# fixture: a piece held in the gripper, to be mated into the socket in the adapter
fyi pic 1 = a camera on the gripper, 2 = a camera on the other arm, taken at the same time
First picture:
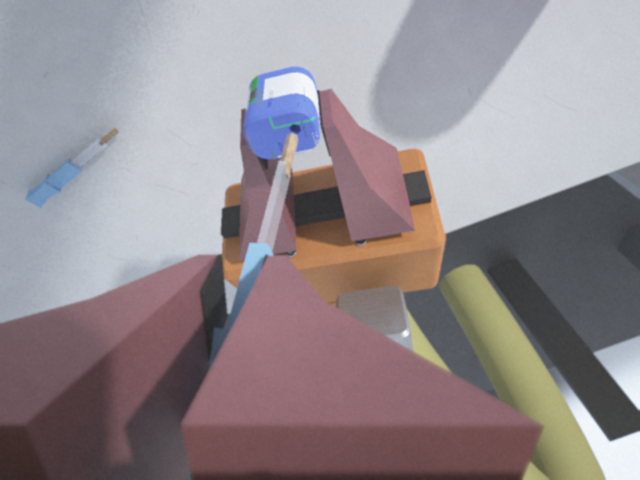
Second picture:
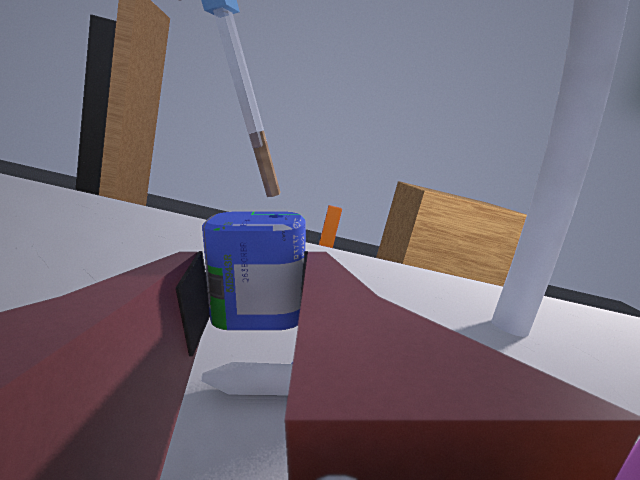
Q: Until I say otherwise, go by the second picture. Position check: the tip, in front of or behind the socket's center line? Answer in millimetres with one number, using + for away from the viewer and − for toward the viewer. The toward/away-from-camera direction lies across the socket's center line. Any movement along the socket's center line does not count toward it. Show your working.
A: The second picture: tip at [273, 195], socket at [275, 216]
The first picture: tip at [292, 137], socket at [294, 129]
Let g be the gap along the axis, d the offset away from the second picture's camera, and s the offset to the right in the second picture
s ≈ -0.3 mm
In the second picture it looks 5.2 mm out along the axis: 0.98 g + 0.21 d = 5.2
In the first picture it looks 2.3 mm out along the axis: 0.59 g - 0.75 d - 0.32 s = 2.3
Solving: g = 5.1 mm, d = 1.1 mm
=> 1.1
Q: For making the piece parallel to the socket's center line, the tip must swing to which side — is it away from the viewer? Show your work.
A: If it were straight, the piece would be seen about 81° from end-on
It's seen about 77° from end-on
Its rear end leans 81 - 77 = 4° toward the viewer, so its tip points away from the viewer
=> No
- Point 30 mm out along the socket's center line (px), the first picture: [294, 197]
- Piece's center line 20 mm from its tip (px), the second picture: [250, 111]
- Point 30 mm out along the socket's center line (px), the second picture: [271, 86]
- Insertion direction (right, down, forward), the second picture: [0.00, 0.96, 0.27]
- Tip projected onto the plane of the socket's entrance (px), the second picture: [274, 215]
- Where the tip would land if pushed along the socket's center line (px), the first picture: [292, 127]
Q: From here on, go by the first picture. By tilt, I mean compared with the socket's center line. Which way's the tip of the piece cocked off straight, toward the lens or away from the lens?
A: Toward
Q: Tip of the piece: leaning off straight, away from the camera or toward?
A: Toward
